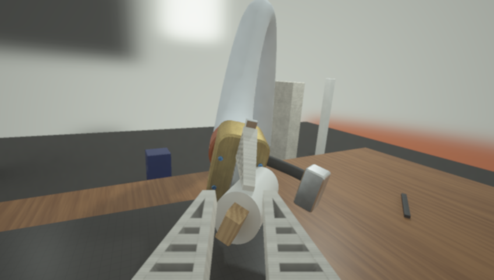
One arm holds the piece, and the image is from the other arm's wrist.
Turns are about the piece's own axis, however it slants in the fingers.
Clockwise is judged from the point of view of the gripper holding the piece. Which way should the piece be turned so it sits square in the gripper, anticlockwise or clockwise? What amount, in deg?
9.7 degrees clockwise
